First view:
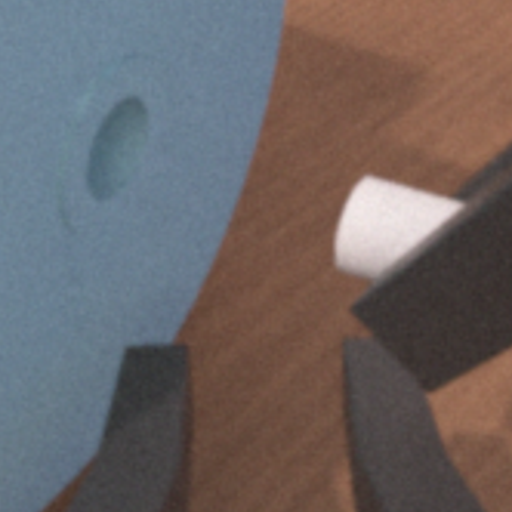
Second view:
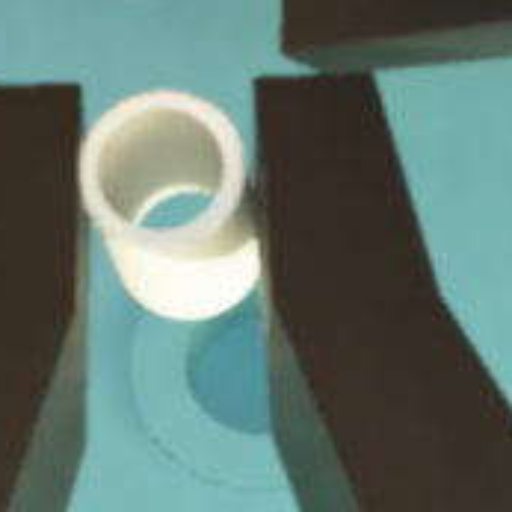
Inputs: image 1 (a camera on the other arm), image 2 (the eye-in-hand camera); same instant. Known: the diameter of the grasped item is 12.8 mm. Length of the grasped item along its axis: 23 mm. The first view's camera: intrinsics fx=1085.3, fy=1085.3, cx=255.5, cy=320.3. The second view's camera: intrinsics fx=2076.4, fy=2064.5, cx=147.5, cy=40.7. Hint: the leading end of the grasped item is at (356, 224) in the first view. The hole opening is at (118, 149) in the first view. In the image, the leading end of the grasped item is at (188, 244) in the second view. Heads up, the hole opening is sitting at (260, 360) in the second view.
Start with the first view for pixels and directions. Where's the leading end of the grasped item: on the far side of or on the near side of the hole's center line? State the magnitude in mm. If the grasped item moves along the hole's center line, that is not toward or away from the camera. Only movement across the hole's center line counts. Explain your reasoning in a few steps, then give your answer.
The first view: tip at (356, 224), hole at (118, 149)
The second view: tip at (188, 244), hole at (260, 360)
Let g be the gap along the axis, d the offset away from the first view's camera, and s the offset downward in the first view
s ≈ -2.4 mm
In the first view it looks 32.2 mm out along the axis: 0.89 g + 0.45 d = 32.2
In the second view it looks -3.6 mm across the axis (right is positive): -0.62 d + 0.78 s = -3.6
Solving: g = 34.8 mm, d = 2.8 mm
Answer: far side, 2.8 mm

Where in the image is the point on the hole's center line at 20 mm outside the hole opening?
(244, 199)

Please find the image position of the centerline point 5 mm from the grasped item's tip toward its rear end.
(391, 235)

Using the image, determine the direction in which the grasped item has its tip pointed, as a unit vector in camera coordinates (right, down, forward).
[-0.88, -0.31, 0.36]

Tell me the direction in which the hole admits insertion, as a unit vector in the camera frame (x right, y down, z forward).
[-0.88, -0.38, 0.29]

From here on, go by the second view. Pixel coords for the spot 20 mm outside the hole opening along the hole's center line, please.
(244, 297)

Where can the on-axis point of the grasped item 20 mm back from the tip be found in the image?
(164, 180)

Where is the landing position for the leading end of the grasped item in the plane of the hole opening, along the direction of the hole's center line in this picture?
(223, 362)

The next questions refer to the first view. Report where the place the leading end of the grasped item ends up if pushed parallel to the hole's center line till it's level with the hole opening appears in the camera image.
(133, 136)
